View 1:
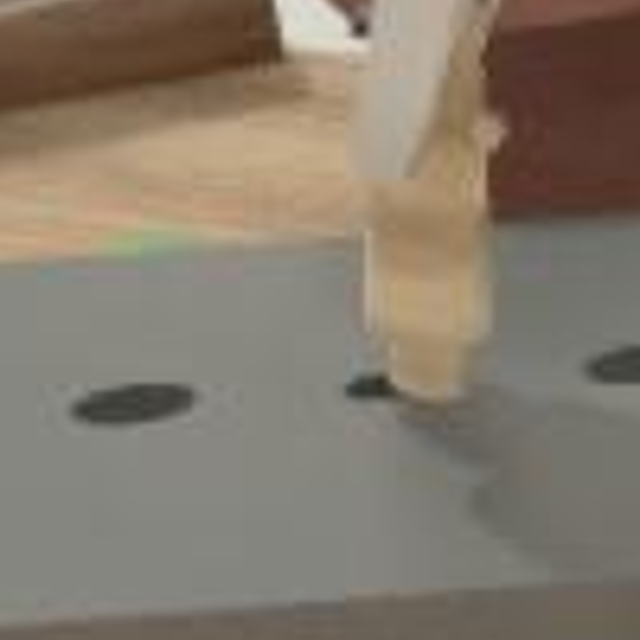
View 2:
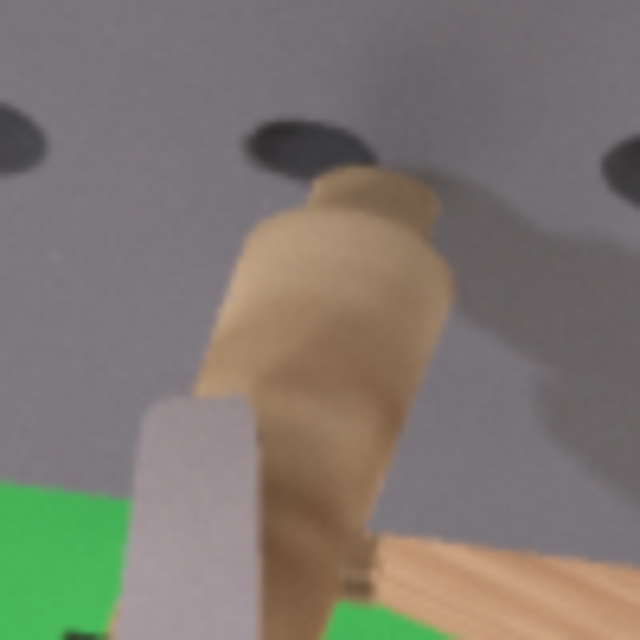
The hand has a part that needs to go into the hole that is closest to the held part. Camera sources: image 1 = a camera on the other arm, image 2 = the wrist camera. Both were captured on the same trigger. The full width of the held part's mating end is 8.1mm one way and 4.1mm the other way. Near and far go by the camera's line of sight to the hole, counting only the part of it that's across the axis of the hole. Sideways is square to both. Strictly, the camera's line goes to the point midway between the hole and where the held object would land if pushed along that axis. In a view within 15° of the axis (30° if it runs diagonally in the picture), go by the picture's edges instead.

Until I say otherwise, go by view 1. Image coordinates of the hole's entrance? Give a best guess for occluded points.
(389, 384)
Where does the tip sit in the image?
(429, 387)
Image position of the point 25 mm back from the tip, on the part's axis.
(427, 169)
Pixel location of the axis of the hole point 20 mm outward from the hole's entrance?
(357, 215)
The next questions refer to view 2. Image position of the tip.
(377, 192)
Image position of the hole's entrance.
(309, 155)
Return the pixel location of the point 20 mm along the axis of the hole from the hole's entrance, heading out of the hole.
(178, 375)
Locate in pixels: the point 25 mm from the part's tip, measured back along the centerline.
(271, 477)
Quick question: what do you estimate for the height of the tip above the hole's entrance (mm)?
0.7 mm
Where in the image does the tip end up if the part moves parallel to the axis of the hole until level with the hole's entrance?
(381, 186)
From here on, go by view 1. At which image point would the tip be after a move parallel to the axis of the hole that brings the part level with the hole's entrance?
(430, 393)
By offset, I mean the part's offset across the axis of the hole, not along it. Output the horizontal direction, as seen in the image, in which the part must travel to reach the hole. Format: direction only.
left
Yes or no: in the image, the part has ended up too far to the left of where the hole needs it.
No
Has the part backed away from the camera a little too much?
No
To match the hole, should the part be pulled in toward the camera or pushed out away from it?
Pushed out
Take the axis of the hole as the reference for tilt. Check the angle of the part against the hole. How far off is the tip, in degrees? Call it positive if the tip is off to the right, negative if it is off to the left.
-8°
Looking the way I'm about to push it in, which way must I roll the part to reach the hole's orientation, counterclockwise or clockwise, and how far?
Counterclockwise, 11°.
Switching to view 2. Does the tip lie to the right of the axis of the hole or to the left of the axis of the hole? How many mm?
Right, 4.9 mm
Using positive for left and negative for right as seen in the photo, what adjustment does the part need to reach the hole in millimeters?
+4.9 mm
